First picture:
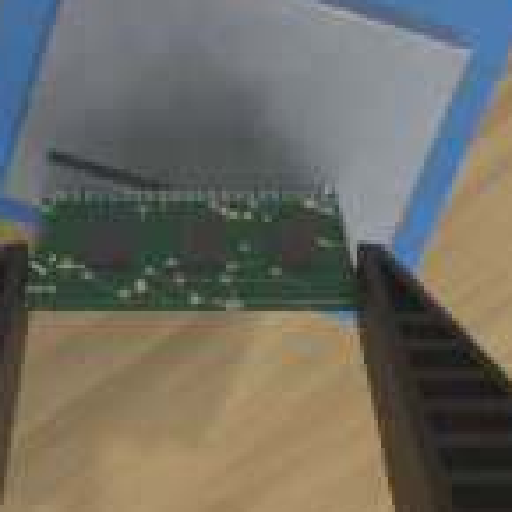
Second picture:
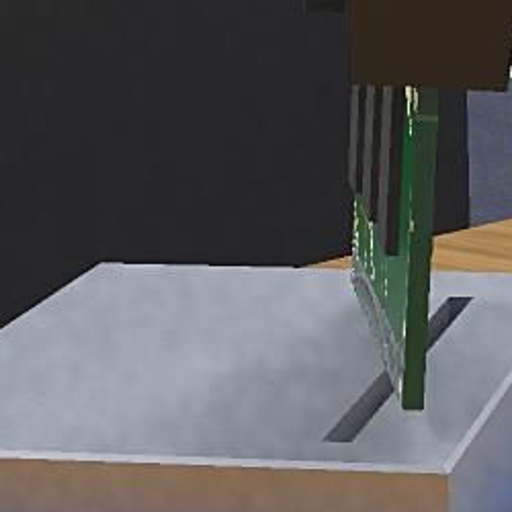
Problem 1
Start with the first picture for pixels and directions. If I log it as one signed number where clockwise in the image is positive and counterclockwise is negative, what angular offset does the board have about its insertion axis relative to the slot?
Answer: -18°
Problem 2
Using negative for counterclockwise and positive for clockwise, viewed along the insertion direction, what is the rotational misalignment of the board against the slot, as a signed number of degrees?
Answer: -18°
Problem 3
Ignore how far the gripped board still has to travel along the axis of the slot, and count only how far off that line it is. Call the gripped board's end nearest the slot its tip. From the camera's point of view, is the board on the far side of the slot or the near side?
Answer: The near side
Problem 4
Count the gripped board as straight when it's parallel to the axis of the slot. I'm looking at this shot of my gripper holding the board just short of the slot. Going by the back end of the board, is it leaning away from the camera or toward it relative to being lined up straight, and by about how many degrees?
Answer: Away from the camera, 5°
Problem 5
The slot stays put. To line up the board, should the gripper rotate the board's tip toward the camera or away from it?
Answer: Rotate the tip 5° away from the camera.
